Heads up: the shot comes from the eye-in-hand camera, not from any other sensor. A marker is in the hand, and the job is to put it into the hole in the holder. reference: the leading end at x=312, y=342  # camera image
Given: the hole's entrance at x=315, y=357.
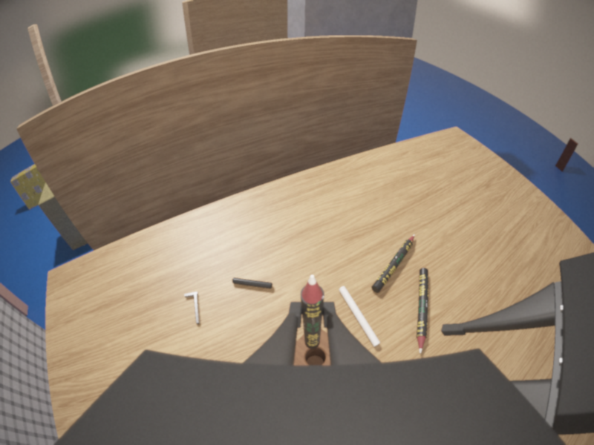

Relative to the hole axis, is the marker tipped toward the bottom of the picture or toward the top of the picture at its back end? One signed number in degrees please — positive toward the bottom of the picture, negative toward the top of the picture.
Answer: -1
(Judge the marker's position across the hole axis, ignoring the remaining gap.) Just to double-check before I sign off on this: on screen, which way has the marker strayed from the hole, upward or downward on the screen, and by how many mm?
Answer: Upward, 7.9 mm
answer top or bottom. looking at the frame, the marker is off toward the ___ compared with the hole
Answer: top
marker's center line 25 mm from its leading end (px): x=312, y=333
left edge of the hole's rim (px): x=305, y=357
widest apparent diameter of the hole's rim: 21 px
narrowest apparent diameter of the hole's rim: 19 px
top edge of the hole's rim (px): x=315, y=347
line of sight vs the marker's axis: 15 degrees
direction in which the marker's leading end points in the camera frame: [0.05, 0.64, 0.76]
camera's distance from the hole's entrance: 26.5 cm
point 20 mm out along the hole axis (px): x=315, y=352
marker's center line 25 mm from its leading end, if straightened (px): x=312, y=334
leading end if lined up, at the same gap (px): x=316, y=351
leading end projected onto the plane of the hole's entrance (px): x=312, y=349
